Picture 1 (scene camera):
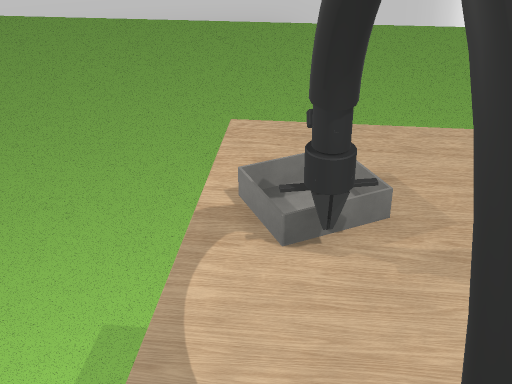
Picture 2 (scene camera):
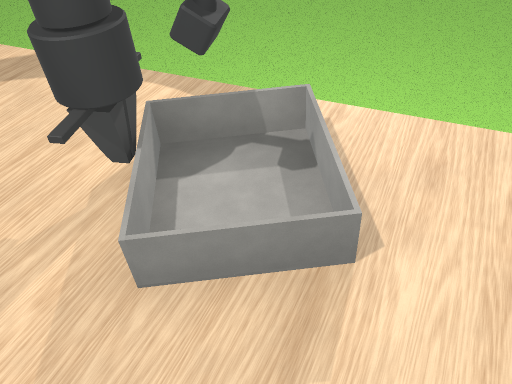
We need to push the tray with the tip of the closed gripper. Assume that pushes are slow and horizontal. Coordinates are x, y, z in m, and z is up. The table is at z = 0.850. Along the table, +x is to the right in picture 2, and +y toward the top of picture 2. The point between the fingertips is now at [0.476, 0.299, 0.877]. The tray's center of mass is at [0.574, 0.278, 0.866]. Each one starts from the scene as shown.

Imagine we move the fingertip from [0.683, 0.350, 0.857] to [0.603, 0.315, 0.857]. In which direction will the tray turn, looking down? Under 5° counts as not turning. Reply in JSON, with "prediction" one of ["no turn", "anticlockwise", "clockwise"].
{"prediction": "anticlockwise"}

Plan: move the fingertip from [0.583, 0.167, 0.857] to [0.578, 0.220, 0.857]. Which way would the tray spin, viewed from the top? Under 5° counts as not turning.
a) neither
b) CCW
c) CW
a

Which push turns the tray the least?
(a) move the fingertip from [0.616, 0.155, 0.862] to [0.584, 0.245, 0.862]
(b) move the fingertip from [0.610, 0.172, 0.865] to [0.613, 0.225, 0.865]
(a)

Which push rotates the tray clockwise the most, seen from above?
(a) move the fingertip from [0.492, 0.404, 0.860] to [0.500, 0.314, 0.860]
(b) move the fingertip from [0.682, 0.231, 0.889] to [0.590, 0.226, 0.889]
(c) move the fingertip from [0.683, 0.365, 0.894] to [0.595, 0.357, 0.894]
(b)

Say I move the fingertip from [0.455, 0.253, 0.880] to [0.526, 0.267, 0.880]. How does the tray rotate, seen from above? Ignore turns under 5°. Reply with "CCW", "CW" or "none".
none

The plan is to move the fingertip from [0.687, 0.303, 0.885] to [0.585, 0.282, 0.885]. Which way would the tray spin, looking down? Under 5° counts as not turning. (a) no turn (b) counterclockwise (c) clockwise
a
